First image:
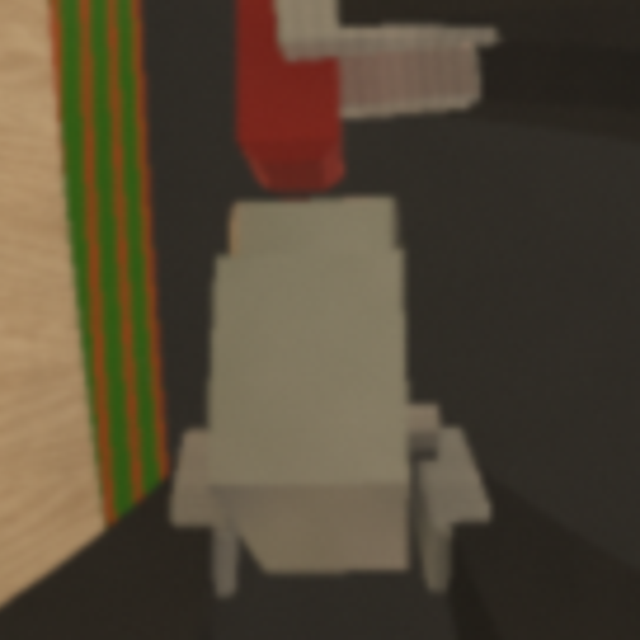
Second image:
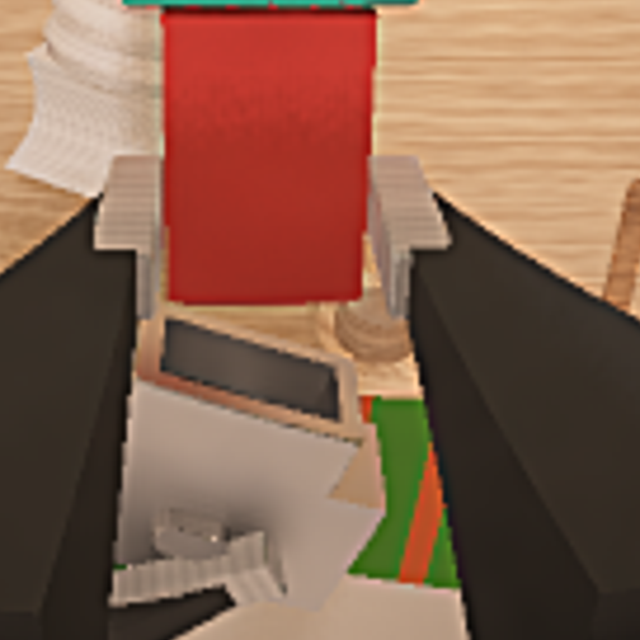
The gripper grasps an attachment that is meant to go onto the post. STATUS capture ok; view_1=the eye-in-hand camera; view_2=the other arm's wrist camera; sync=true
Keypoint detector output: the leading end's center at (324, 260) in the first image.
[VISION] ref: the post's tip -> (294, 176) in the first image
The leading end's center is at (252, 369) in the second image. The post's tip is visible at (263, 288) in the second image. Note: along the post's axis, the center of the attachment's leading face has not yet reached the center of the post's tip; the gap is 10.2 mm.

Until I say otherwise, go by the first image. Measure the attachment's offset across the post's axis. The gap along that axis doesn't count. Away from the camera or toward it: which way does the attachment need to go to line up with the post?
away
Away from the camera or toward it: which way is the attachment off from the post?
toward
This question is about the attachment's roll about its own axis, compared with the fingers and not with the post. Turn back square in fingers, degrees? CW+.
+6°
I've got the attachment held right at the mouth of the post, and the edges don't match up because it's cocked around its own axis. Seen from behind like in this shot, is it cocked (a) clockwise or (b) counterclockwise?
b
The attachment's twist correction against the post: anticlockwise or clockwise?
The twist correction is clockwise.
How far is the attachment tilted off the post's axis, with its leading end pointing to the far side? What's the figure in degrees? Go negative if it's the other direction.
20
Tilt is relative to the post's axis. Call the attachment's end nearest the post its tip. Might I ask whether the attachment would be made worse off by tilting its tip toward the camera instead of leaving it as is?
No
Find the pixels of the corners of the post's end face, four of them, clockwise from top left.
(257, 162), (321, 160), (327, 189), (271, 190)
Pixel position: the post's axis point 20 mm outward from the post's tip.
(297, 344)
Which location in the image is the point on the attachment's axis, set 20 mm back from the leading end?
(324, 423)
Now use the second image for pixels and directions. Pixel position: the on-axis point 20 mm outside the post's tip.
(260, 410)
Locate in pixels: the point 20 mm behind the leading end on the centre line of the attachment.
(198, 474)
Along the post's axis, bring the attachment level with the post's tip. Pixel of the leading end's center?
(253, 304)
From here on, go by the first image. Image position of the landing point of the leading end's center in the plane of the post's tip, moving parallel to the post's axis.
(322, 174)
